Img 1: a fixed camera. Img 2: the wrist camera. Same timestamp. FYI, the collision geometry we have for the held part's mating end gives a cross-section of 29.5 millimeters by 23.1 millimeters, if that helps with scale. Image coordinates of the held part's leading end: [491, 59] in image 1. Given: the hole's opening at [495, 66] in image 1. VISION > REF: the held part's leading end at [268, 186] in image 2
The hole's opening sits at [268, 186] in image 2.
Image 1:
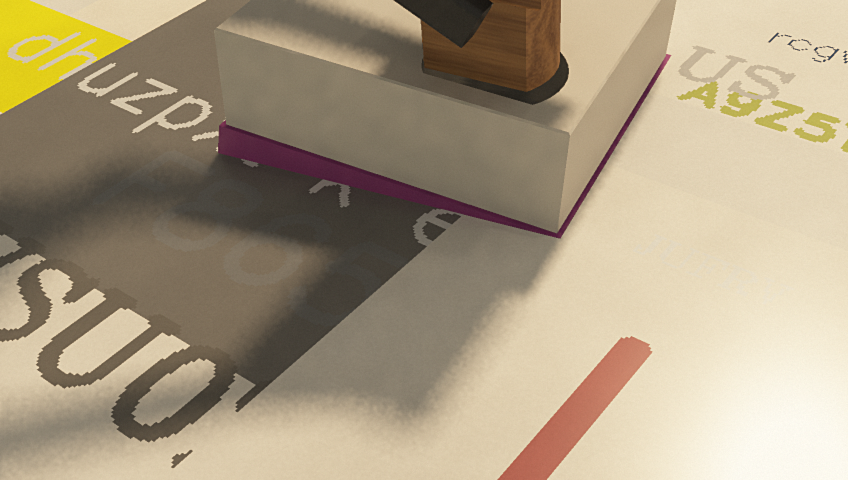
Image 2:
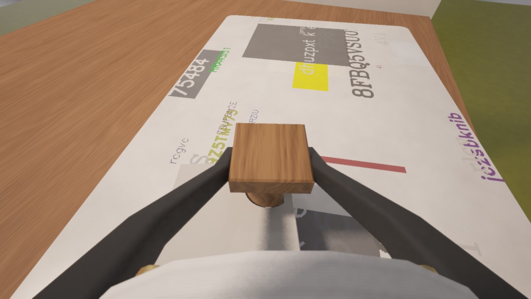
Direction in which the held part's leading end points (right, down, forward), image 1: [0.07, 0.75, 0.66]
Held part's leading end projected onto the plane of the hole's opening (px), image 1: [491, 65]

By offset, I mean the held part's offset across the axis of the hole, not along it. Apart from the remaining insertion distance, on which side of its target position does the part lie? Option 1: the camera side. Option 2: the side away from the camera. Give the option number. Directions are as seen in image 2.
1

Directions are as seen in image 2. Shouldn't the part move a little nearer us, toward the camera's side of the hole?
No
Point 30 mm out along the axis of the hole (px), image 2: [268, 155]
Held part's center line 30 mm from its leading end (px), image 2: [270, 158]

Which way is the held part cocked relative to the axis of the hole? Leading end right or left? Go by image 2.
Left

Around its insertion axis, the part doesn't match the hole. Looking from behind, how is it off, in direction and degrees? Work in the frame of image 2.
Clockwise by 2°

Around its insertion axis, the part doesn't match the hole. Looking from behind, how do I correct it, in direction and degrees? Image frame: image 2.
Counter-clockwise by 2°
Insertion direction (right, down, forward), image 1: [-0.02, 0.74, 0.67]
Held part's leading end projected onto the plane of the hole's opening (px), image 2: [268, 187]

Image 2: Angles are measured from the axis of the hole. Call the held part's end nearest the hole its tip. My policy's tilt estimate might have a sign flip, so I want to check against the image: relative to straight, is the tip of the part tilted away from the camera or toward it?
The tip is tilted away from the camera.

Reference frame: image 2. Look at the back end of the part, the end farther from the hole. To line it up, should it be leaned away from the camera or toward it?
Away
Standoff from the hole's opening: 1 mm

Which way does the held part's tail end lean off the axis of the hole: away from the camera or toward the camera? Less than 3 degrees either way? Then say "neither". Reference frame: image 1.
neither
